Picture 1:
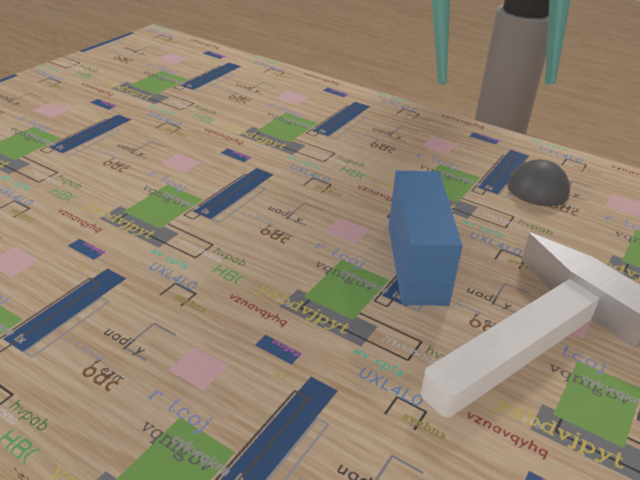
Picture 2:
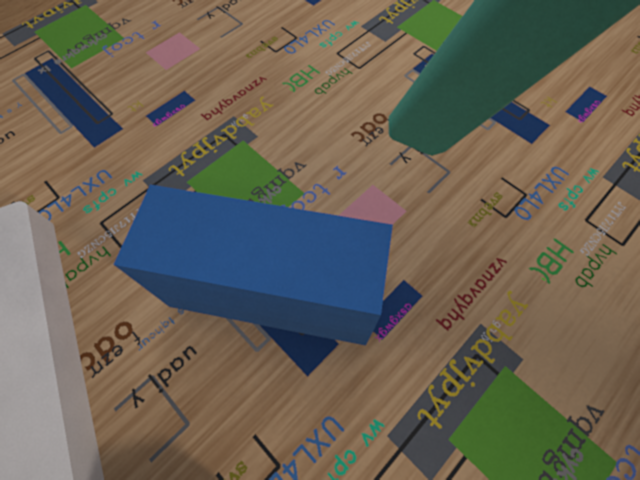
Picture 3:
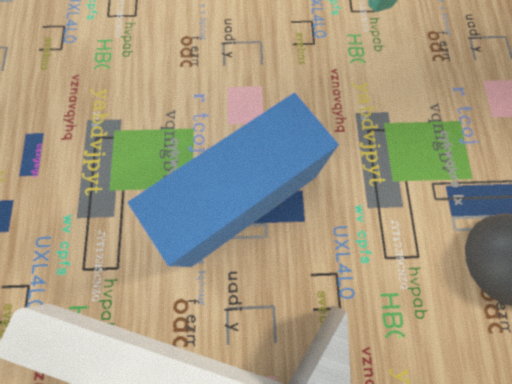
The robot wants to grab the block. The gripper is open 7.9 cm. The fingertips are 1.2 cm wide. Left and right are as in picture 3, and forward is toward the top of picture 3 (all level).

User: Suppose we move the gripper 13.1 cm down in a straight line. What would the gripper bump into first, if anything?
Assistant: The block
